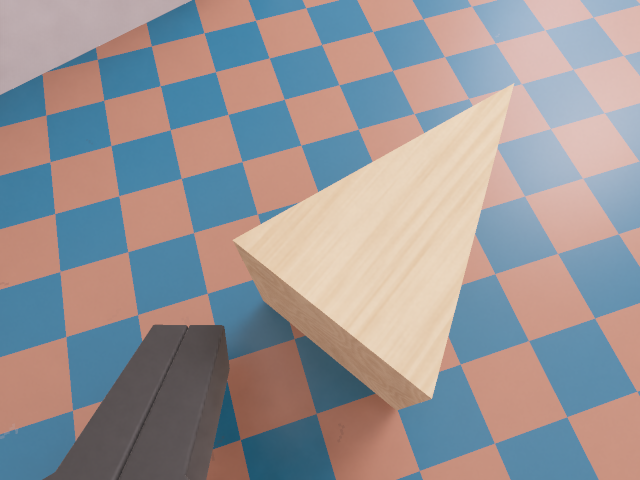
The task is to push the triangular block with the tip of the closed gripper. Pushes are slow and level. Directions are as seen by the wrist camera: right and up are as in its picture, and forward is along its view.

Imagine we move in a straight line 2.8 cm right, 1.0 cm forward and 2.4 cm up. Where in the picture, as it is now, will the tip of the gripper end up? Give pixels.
(316, 241)

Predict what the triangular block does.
It slides, and turns clockwise by about 30° (seen from above).
